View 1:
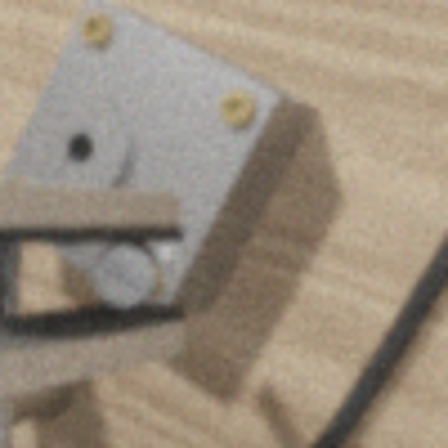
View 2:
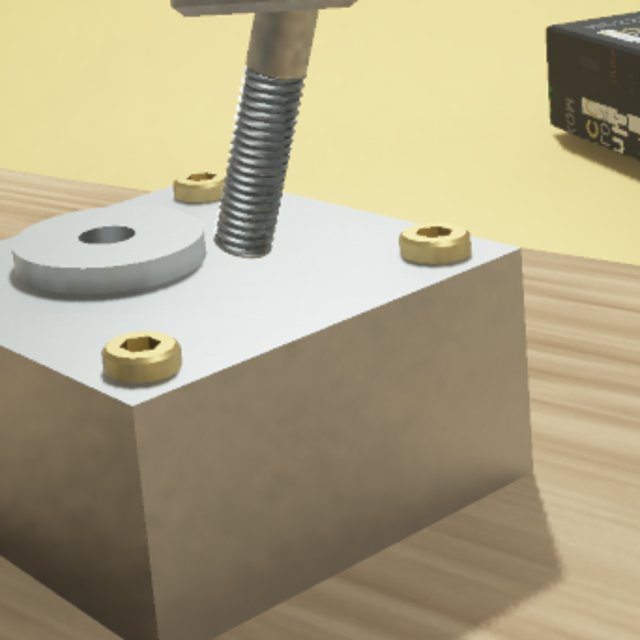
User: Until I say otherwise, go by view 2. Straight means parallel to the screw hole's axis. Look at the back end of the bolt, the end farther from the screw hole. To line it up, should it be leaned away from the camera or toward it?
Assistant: Away
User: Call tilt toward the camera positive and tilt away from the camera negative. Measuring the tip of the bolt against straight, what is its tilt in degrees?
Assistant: -8°
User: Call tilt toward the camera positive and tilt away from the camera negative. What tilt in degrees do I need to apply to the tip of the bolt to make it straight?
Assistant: +8°
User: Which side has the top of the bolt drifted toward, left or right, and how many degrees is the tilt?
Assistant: Right, 14°
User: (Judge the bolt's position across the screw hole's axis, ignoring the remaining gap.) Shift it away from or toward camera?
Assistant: Away
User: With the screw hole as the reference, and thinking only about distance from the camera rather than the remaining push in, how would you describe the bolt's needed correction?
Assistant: Further from the camera
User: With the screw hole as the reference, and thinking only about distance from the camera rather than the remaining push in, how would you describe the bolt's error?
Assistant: Closer to the camera than the target
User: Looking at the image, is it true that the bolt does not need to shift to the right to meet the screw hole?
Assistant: Yes
